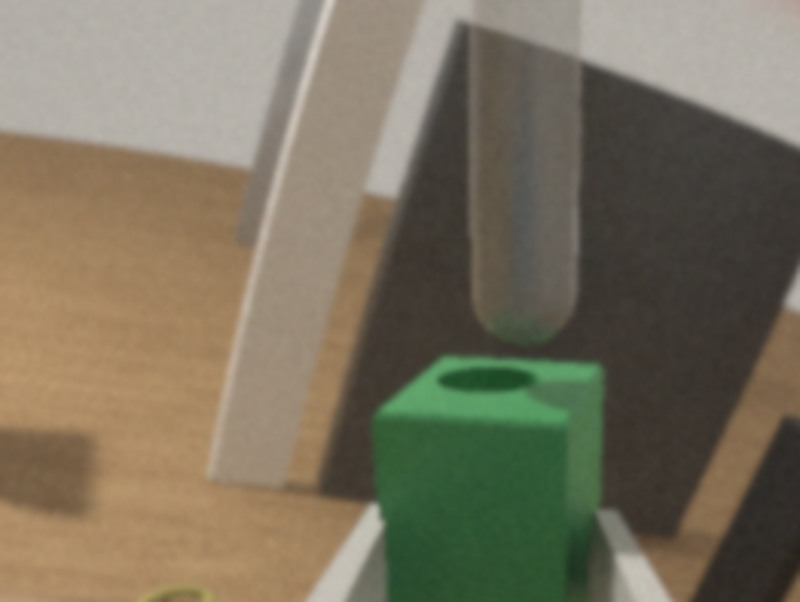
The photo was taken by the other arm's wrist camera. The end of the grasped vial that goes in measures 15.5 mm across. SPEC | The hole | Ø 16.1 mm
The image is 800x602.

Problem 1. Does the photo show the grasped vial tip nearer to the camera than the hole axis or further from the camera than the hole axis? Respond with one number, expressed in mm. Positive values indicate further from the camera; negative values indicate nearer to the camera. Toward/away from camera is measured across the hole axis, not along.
-0.4

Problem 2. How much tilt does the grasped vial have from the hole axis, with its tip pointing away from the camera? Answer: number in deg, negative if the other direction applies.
0.6

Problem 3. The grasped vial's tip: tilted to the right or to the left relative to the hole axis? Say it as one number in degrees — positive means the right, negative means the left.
-0.7

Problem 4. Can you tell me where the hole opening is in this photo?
[487, 379]

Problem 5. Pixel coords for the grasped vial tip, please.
[523, 340]

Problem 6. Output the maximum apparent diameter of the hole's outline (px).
103 px

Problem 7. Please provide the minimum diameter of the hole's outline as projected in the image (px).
27 px

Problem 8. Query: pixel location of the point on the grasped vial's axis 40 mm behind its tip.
[525, 79]

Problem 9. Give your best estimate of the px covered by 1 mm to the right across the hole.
6.4

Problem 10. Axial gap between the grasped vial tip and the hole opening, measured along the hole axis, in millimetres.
6.2 mm

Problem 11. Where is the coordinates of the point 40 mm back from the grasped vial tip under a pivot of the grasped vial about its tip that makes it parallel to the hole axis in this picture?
[522, 79]

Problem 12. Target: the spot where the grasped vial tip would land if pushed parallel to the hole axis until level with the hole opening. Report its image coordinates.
[523, 379]
